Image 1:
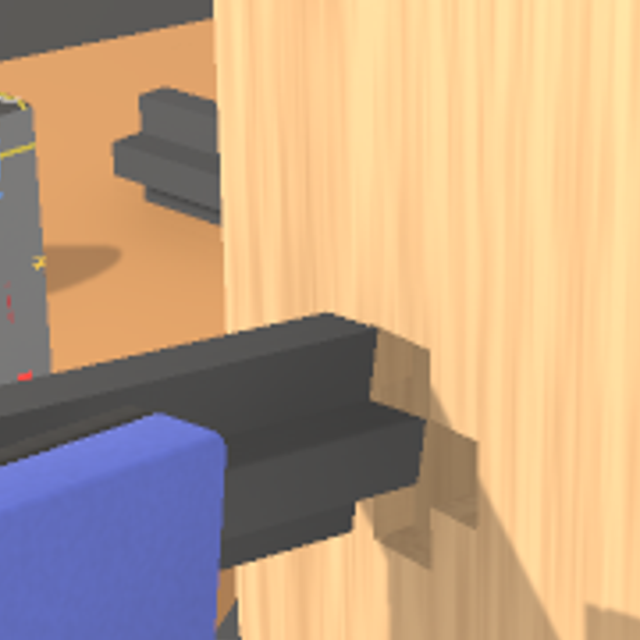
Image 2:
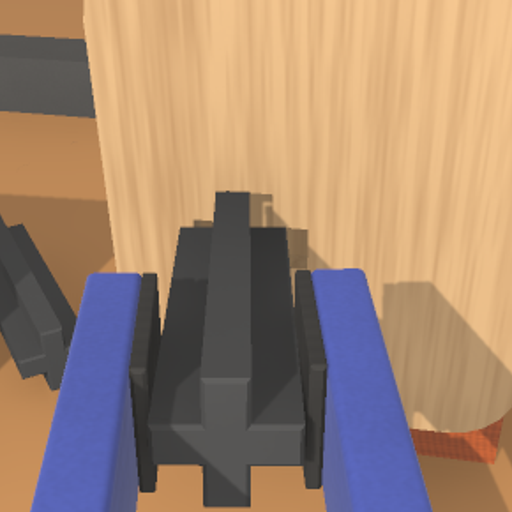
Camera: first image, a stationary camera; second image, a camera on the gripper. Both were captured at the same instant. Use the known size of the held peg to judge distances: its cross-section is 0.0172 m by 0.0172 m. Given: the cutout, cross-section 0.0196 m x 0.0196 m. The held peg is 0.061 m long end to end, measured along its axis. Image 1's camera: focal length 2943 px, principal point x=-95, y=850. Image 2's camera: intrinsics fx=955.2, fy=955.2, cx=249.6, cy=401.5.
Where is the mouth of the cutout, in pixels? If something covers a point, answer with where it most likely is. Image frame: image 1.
x=401, y=448
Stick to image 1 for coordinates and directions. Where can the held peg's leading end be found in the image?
x=343, y=421
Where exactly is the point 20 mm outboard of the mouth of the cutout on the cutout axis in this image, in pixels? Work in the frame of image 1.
x=199, y=519
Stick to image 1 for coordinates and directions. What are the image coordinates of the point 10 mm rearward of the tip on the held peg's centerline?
x=261, y=443
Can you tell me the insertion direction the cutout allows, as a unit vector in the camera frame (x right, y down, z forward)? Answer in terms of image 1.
[0.86, -0.33, 0.38]
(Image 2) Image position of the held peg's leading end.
x=233, y=241
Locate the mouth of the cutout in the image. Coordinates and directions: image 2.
x=250, y=244
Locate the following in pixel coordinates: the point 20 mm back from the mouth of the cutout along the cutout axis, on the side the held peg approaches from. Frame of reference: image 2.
x=224, y=313
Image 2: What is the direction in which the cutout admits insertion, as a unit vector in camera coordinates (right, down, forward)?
[0.20, -0.65, 0.73]
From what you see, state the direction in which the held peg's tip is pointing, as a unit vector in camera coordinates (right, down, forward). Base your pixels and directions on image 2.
[0.00, -0.52, 0.86]
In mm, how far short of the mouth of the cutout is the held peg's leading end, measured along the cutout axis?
4 mm
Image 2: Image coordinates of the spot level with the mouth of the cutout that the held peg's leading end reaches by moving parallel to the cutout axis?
x=238, y=228
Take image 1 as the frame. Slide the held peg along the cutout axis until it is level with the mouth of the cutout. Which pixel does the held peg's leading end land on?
x=386, y=407
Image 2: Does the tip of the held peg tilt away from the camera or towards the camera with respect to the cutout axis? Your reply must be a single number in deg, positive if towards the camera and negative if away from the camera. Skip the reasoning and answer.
-14
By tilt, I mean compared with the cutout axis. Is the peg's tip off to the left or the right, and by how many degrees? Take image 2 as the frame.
The left, 8°
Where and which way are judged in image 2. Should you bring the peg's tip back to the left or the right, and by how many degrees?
The right, 8°
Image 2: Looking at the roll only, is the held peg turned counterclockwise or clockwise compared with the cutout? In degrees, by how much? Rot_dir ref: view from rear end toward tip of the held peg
0°
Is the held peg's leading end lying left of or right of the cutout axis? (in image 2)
Left
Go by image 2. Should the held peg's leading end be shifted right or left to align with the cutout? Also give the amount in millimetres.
Right, 3 mm
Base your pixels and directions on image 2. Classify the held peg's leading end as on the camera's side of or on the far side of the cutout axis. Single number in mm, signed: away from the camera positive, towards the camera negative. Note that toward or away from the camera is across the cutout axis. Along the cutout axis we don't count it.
-2
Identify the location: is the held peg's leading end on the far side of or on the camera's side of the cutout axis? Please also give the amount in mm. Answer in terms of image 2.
Camera's side, 2 mm
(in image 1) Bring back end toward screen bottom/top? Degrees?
Toward screen bottom, 3°
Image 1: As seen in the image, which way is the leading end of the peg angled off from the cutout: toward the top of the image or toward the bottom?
bottom
